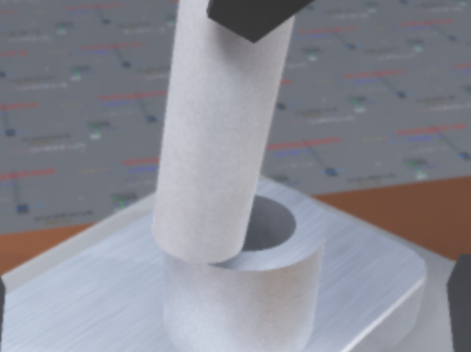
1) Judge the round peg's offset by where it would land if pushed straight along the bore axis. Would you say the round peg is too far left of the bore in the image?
Yes

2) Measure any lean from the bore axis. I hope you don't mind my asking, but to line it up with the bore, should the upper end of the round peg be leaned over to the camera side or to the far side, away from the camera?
Far side

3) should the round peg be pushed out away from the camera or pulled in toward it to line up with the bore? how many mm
pushed out away from the camera, 12 mm

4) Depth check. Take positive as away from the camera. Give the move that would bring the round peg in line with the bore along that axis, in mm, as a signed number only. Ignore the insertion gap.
+12

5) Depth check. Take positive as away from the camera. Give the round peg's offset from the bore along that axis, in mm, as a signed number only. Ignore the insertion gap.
-12

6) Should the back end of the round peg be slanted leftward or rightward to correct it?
It should be slanted leftward.

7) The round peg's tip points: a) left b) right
a

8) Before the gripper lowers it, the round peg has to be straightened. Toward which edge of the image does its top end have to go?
Left
